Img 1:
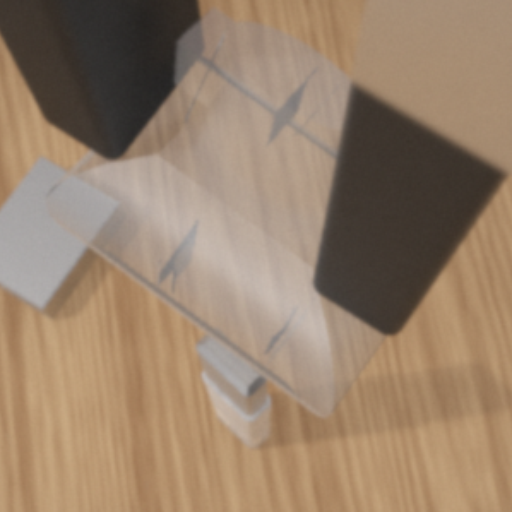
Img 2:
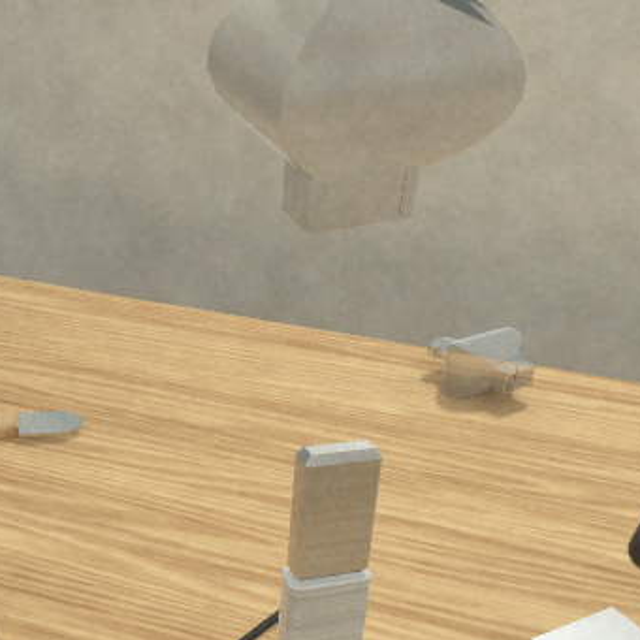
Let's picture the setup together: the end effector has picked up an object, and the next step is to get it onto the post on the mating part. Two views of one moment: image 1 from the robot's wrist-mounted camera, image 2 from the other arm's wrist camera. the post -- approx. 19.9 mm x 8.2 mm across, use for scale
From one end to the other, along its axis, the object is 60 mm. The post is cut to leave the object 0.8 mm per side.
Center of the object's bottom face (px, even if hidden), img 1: (230, 306)
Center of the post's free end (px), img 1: (231, 360)
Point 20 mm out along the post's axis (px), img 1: (227, 339)
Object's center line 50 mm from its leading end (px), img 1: (280, 136)
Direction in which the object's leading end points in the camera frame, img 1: [-0.16, 0.30, 0.94]
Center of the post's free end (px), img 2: (339, 447)
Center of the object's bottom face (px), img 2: (346, 213)
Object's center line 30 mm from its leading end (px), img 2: (365, 57)
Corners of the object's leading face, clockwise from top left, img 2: (279, 209), (381, 193), (413, 218), (307, 235)
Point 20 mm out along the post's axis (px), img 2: (347, 368)
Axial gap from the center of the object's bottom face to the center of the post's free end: 54.1 mm
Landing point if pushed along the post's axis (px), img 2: (324, 447)
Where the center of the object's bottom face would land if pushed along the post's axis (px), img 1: (239, 371)
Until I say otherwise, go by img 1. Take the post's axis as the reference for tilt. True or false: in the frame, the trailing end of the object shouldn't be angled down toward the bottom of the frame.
False
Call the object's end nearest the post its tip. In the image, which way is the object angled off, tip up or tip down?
Tip down
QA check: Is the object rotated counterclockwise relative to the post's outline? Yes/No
Yes
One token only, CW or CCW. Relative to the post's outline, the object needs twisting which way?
CW
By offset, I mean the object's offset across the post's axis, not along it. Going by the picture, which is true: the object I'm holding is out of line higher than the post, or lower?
lower
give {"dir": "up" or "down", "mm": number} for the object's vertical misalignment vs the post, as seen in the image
{"dir": "down", "mm": 2.9}
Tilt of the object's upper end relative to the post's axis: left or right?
Right
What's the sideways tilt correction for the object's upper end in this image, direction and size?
Left, 9°
